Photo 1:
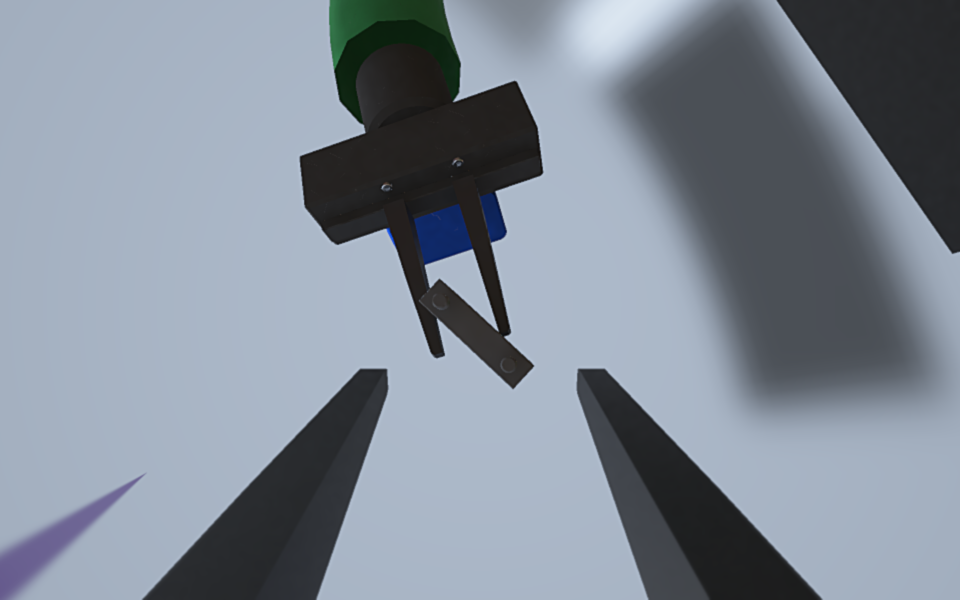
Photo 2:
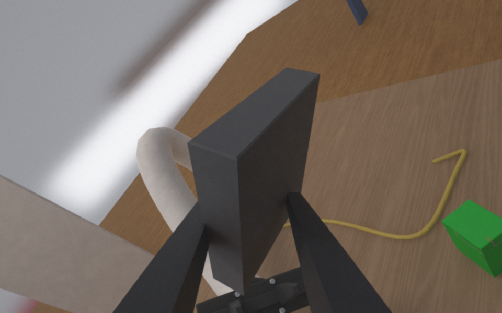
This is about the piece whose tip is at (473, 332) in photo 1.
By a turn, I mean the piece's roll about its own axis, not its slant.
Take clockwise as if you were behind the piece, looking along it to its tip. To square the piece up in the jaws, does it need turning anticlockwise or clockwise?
Anticlockwise
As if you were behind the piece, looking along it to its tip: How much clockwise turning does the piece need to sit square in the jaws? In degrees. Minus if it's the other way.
-29
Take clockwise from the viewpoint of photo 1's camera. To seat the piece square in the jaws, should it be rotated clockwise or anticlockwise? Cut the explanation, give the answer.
Clockwise
